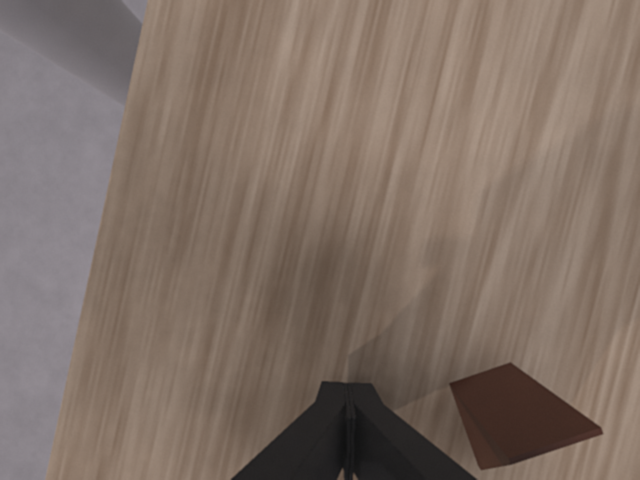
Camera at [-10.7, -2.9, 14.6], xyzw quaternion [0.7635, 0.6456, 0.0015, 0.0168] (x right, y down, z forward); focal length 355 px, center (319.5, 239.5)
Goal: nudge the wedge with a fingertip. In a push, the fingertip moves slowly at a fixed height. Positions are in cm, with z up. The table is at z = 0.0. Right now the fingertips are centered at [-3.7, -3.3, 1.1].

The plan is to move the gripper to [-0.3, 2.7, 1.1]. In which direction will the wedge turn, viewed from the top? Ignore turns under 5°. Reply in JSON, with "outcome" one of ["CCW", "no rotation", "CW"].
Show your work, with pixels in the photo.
The push goes from [345, 411] to [515, 473].
In the photo, it goes mostly right.
The center of mass is at [511, 424]. Projected to the push's height, it's at [503, 416].
The push's line passes below the center of mass.
Pushing right, below the center of mass, turns it counterclockwise.
Answer: {"outcome": "CCW"}
